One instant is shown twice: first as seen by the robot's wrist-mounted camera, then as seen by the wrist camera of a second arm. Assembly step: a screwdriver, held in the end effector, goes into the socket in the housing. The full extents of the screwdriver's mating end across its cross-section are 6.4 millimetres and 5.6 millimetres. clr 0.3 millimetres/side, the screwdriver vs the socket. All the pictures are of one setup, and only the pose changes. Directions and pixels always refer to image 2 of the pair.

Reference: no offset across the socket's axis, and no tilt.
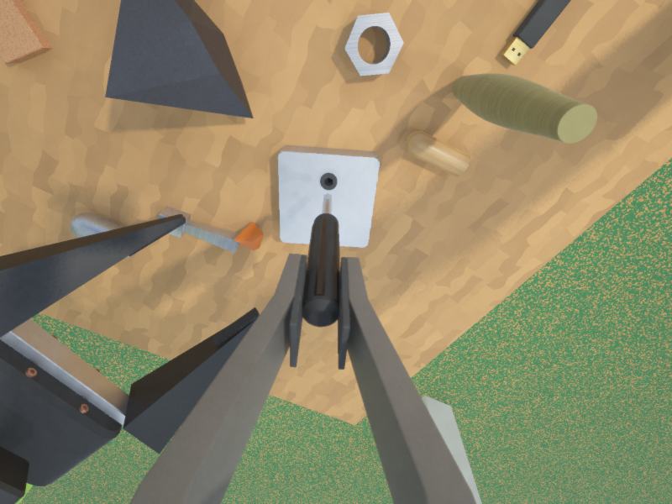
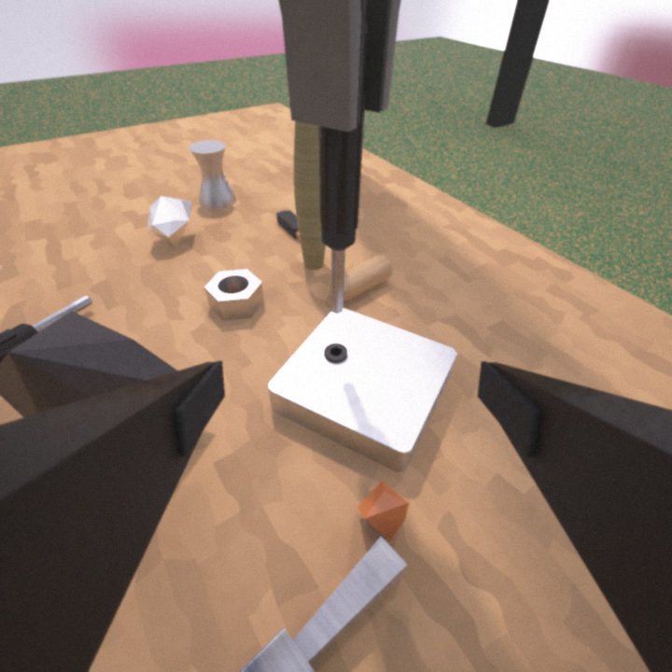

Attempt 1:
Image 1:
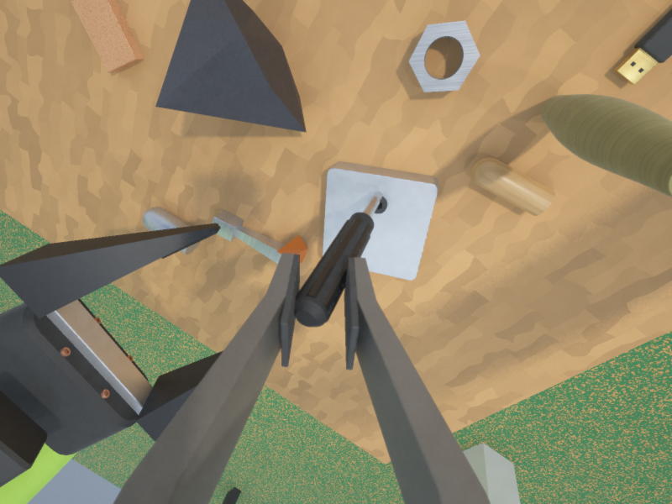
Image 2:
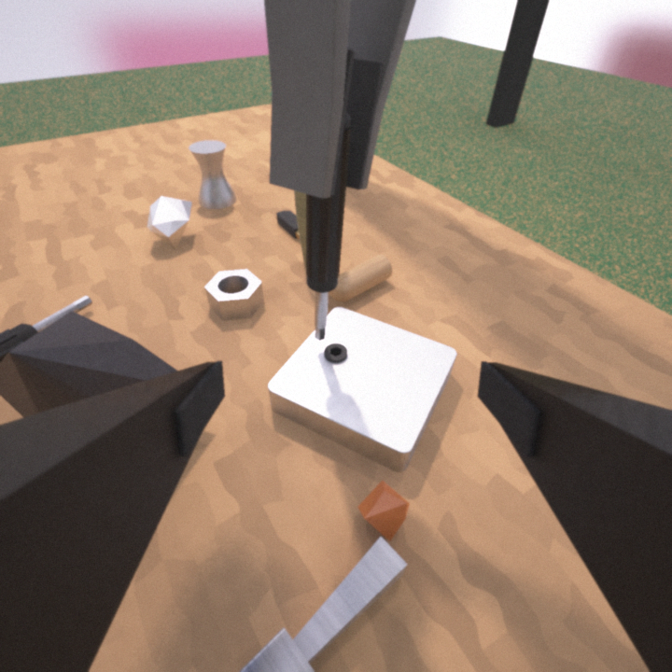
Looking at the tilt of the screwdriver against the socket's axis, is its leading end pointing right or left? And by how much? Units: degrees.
2.2° left
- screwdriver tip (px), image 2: (320, 336)
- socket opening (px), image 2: (335, 351)
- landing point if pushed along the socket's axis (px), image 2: (320, 344)

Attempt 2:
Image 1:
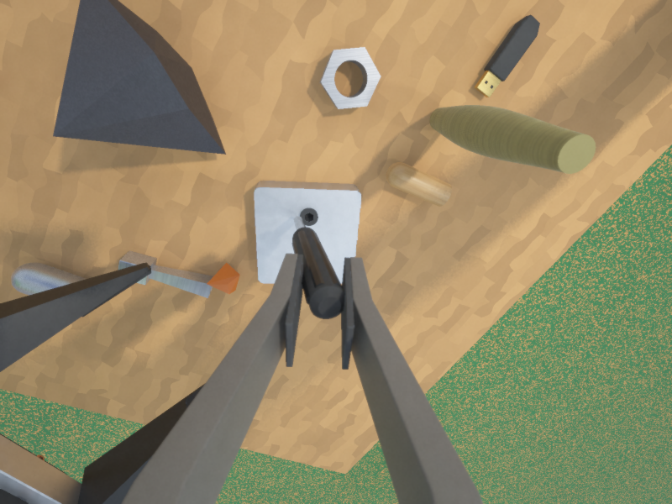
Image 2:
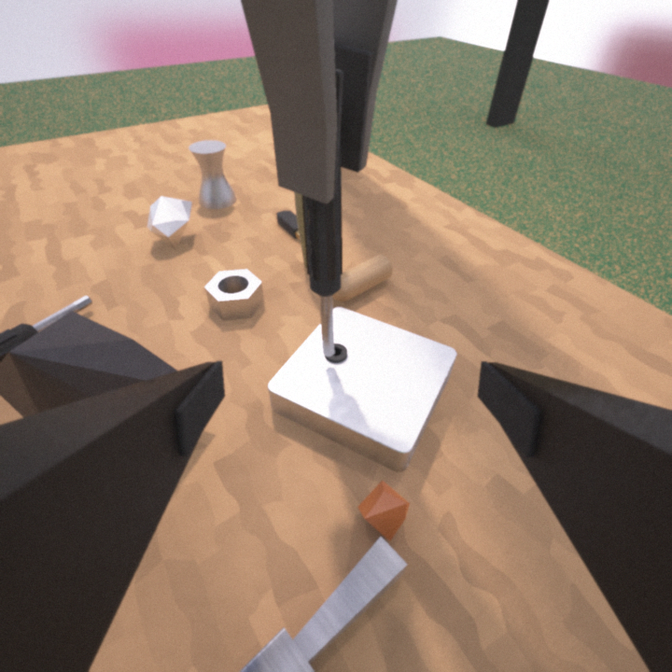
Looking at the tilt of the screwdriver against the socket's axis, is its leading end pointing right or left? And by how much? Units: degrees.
2.2° right
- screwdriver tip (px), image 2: (328, 353)
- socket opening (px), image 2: (335, 351)
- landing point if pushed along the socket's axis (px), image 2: (328, 360)

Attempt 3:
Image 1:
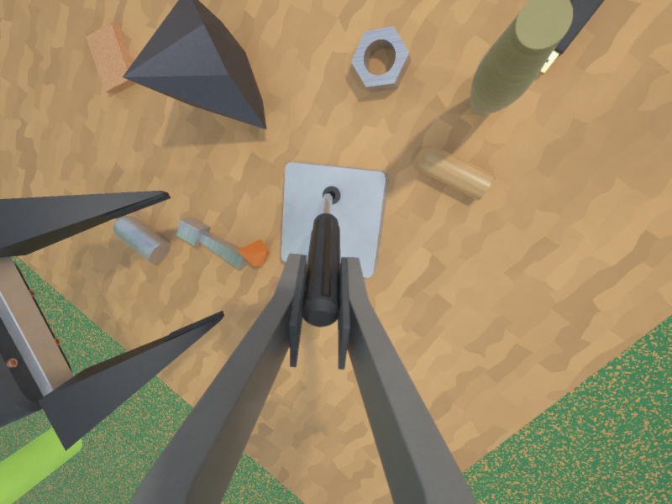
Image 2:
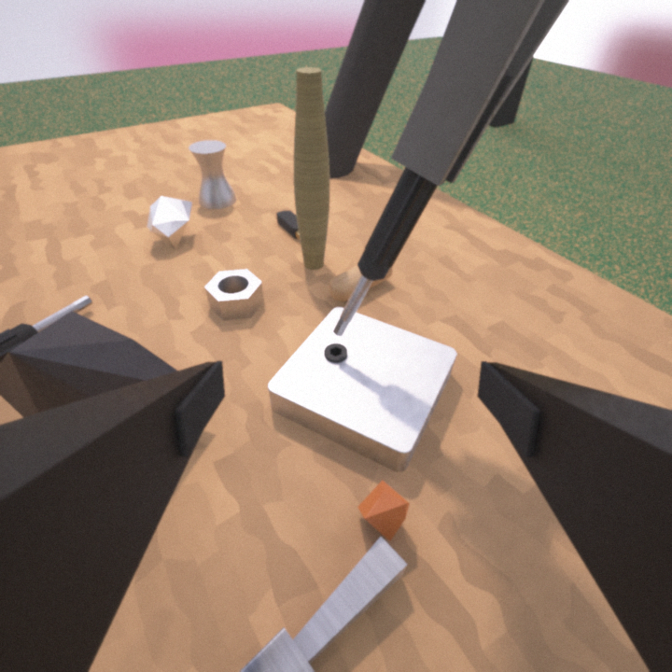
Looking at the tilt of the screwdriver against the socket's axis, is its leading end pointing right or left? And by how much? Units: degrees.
22.5° left
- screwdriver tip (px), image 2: (337, 333)
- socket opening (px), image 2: (335, 351)
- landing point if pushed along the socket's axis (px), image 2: (337, 349)

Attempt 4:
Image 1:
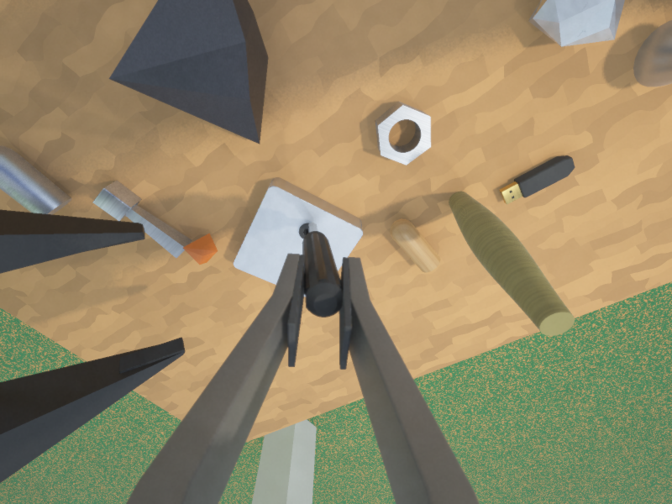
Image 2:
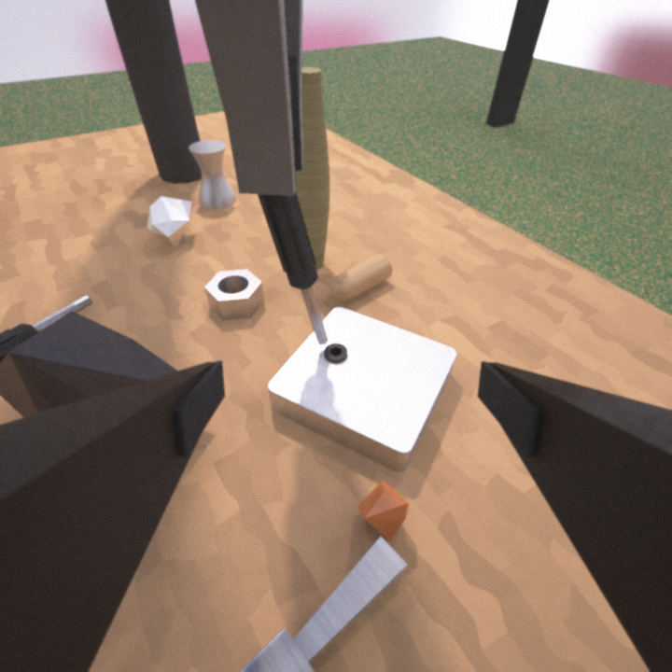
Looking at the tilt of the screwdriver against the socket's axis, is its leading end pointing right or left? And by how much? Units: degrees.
13.6° right
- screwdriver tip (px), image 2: (323, 342)
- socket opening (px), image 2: (335, 351)
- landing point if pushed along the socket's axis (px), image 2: (323, 346)

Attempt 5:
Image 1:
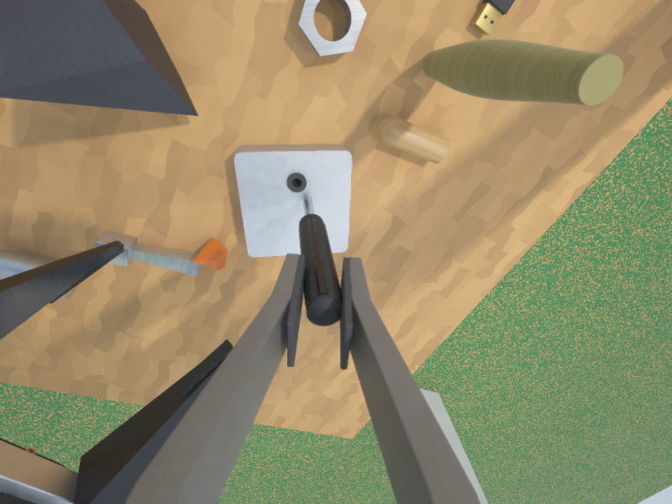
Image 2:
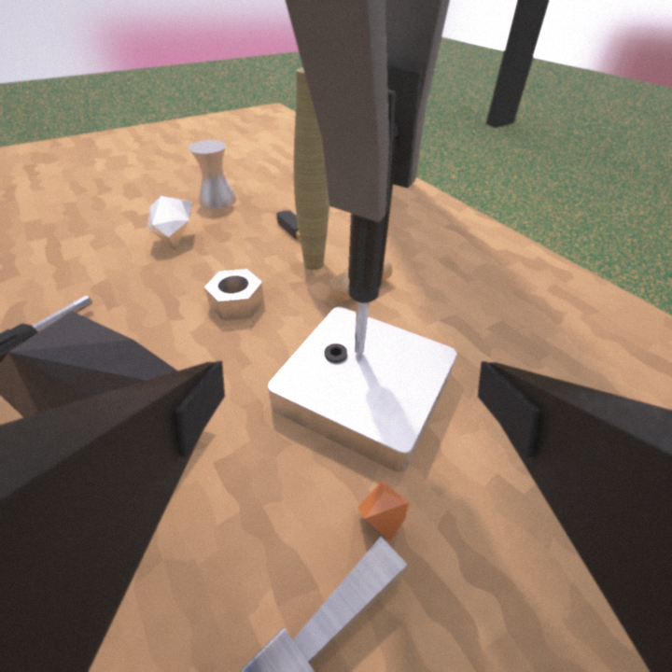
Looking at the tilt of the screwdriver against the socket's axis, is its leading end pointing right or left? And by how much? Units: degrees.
0.0°
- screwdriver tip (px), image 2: (359, 350)
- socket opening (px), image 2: (335, 351)
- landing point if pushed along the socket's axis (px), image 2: (359, 350)
